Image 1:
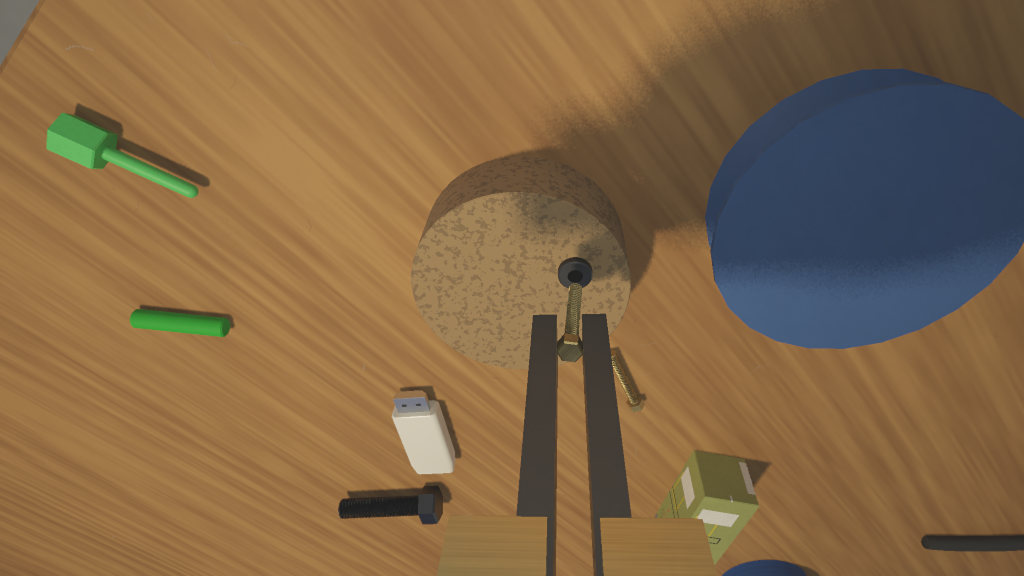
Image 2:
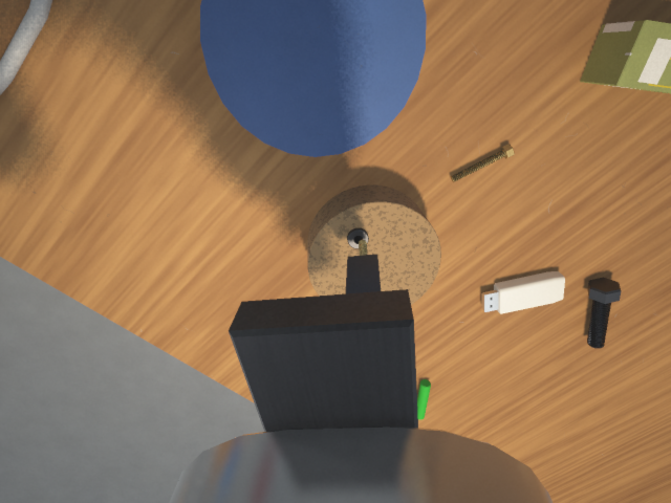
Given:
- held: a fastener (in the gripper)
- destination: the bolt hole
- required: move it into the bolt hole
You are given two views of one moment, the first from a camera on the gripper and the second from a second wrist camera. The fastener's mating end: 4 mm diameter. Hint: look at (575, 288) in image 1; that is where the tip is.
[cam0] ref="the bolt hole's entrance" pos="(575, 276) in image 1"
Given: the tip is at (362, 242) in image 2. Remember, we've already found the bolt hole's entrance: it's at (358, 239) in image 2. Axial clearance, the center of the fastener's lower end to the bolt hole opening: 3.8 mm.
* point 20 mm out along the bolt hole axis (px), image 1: (576, 317)
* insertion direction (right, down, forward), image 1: [0.06, -0.59, 0.81]
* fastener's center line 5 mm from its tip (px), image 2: (362, 248)
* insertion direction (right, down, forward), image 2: [-0.06, -0.47, 0.88]
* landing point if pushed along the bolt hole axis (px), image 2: (361, 239)
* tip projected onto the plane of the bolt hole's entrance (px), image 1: (575, 280)
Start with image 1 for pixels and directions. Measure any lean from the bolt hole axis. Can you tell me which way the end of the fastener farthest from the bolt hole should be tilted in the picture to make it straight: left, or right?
Right
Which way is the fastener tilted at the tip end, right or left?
Right
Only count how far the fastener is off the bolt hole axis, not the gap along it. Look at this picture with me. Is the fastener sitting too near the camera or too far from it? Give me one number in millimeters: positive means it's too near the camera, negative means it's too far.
-1.7 mm
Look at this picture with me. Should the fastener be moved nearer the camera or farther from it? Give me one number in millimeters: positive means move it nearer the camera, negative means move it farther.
+1.7 mm
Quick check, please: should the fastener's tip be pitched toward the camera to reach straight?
Yes
